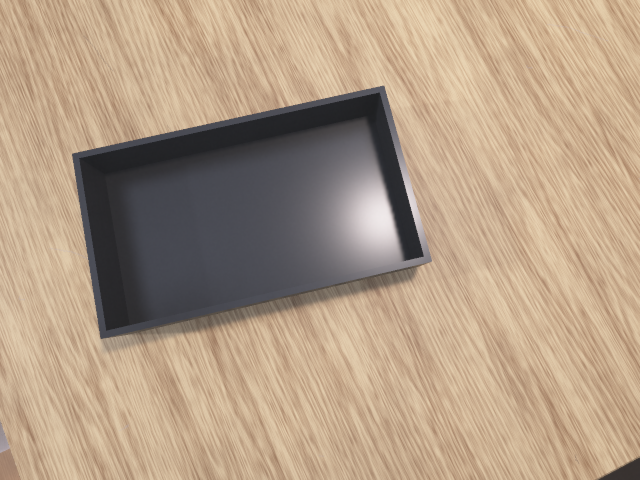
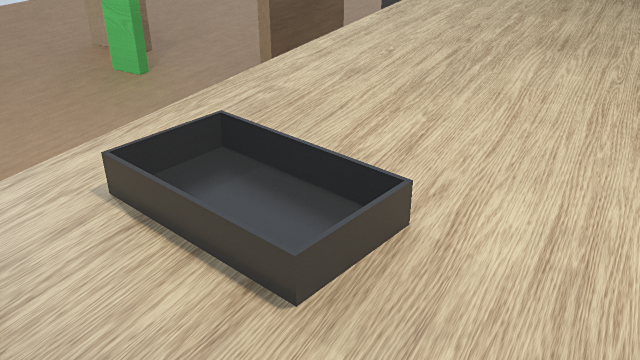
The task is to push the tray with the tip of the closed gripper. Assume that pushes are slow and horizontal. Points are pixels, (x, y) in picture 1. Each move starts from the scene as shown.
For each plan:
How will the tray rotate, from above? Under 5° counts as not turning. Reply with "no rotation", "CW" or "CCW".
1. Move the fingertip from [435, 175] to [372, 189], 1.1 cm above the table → no rotation
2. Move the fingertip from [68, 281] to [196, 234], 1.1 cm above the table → no rotation
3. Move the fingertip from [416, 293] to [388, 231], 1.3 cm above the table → CCW
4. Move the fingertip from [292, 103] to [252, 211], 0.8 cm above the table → no rotation
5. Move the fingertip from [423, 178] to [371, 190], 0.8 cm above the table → no rotation
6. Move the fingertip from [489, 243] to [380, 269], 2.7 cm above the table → CW
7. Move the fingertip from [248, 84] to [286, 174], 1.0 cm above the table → CW
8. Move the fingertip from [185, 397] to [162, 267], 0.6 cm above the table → CW
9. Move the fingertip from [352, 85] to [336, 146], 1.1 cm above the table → CW
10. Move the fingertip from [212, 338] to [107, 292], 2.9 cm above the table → CW
